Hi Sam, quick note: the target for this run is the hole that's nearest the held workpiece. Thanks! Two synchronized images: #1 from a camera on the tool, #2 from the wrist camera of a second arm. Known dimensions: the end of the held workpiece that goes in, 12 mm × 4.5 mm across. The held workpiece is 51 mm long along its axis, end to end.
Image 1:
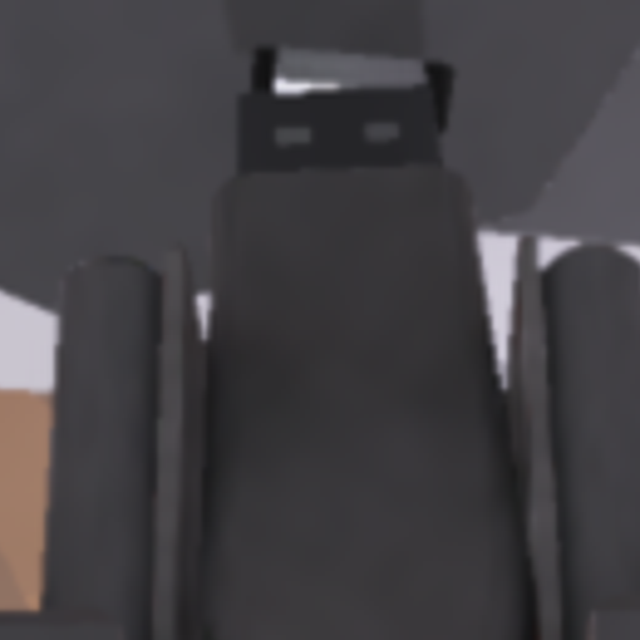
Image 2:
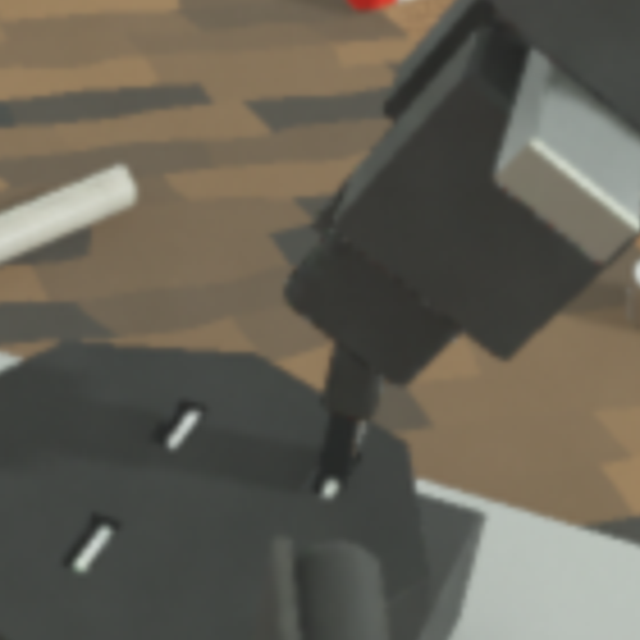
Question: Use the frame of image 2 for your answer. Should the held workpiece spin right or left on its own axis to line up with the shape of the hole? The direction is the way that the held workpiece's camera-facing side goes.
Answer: left

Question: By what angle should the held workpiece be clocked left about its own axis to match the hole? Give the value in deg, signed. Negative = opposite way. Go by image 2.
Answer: 7.6

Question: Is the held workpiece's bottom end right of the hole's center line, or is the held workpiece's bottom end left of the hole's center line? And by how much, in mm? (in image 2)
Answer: right, 0.4 mm

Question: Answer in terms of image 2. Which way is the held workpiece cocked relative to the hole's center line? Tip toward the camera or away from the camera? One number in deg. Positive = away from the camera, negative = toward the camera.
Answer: -2.2

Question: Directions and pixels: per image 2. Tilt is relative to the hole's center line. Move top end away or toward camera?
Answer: toward

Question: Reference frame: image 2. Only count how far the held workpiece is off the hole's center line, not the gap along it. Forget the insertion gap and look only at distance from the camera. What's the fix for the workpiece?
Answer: Move it away from the camera.

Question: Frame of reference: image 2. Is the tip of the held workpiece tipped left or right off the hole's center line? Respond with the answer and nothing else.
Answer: left

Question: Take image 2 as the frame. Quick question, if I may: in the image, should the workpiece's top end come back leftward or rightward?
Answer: It should come back 2.5° leftward.

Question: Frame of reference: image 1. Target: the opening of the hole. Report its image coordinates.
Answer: (351, 91)

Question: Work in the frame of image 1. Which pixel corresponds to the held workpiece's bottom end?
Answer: (335, 118)

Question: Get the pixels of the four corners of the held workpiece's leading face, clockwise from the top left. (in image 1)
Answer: (236, 90), (431, 82), (432, 144), (241, 153)

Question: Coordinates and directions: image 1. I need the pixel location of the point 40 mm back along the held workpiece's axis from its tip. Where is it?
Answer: (364, 557)

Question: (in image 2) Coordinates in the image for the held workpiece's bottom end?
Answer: (338, 461)

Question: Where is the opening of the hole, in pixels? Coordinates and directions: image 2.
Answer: (333, 470)

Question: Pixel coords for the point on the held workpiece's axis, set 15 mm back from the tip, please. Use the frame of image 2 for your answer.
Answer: (358, 374)

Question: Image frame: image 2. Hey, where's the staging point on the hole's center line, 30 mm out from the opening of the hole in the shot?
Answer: (364, 294)

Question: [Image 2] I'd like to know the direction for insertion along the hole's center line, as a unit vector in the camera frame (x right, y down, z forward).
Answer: [-0.04, 0.75, 0.66]

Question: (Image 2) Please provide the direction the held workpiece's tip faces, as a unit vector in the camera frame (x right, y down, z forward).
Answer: [-0.09, 0.77, 0.64]

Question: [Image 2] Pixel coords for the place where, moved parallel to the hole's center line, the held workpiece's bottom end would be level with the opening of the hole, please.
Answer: (335, 475)

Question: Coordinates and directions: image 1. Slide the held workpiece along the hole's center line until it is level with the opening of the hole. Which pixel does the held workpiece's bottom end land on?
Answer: (336, 98)

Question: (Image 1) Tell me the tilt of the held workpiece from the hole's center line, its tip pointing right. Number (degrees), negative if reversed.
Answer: -2.5

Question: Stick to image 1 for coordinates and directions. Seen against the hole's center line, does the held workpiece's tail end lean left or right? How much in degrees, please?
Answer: right, 2.5 degrees
